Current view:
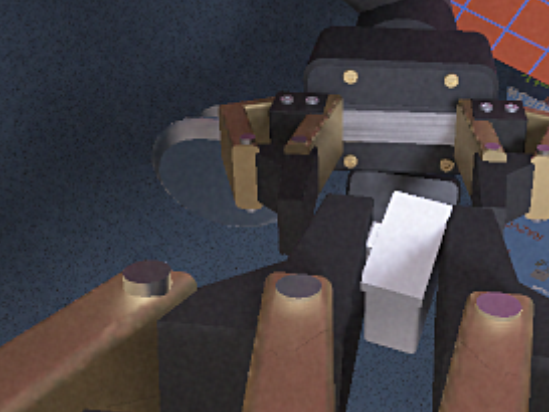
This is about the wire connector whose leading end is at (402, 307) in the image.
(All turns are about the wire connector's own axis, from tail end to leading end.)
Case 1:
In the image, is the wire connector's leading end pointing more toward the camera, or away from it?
away
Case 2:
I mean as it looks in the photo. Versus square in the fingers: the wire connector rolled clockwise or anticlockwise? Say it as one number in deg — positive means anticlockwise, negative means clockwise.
-12
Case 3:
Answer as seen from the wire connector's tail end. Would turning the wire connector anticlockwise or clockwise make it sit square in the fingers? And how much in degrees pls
anticlockwise, 12°
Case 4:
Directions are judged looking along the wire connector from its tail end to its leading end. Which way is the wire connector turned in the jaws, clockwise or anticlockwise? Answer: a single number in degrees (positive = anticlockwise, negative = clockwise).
-12
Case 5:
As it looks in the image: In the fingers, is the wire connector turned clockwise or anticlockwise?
clockwise
